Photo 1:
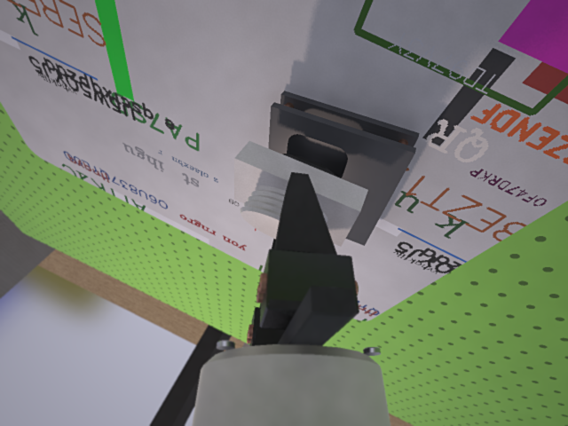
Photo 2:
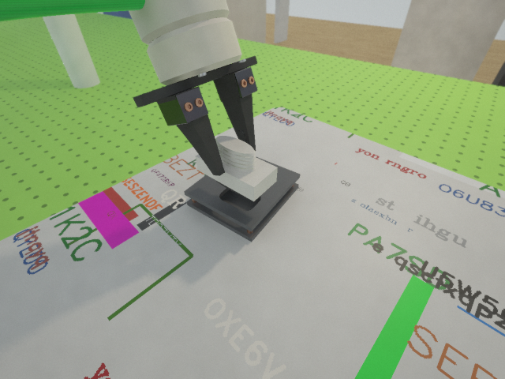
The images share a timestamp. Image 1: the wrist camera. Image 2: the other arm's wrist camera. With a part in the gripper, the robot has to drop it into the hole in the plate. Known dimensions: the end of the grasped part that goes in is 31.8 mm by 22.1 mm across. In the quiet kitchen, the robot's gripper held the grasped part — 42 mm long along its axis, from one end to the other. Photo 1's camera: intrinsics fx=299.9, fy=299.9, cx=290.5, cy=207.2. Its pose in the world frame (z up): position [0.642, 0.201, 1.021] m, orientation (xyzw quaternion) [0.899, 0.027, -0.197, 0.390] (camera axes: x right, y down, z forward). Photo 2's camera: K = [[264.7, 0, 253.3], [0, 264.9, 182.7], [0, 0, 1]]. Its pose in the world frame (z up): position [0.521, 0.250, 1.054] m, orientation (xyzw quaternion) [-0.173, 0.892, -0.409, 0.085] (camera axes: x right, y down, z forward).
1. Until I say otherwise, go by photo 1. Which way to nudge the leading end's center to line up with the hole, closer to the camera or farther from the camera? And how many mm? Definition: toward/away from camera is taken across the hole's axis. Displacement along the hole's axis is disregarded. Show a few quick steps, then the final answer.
Photo 1: leading end at (310, 169), hole at (315, 158)
Photo 2: leading end at (236, 187), hole at (240, 196)
Let g be the gap along the axis, d the offset away from photo 1's camera, and s the offset to the right in photo 1
s ≈ 0.5 mm
In photo 1 it looks 5.8 mm out along the axis: 0.66 g + 0.75 d = 5.8
In photo 2 it looks -2.4 mm across the axis (right is positive): 0.79 d - 0.61 s = -2.4
Solving: g = 11.8 mm, d = -2.7 mm
Final answer: 2.7 mm farther
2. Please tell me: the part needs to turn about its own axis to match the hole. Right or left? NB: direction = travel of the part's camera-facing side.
left
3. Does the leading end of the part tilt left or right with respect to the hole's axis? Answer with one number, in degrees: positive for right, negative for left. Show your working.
Leading end at (310, 169)
30 mm back along its center line: (287, 210)
If it were straight, that would be at (288, 210)
The difference has a component of 1.0 px left
At about 2.23 px/mm, that's 1.0 / 2.23 = 0.4 mm
Its rear end leans asin(0.4 / 30) = 1° that way, so its leading end points right
Final answer: 1
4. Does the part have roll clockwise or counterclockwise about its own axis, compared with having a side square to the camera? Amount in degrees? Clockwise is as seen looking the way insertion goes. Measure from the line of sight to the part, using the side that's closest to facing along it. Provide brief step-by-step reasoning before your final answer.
Across its leading end, its midline runs from (296, 163) to (325, 175)
Square to the camera, that would run from (297, 161) to (324, 177)
So it's rolled about 10° counterclockwise
Final answer: 10 degrees counterclockwise
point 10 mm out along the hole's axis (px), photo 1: (309, 169)
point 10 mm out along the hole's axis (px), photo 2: (239, 188)
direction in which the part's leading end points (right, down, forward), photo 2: [-0.01, 0.76, 0.65]
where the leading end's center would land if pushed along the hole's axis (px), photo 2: (237, 197)
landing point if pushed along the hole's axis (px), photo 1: (318, 155)
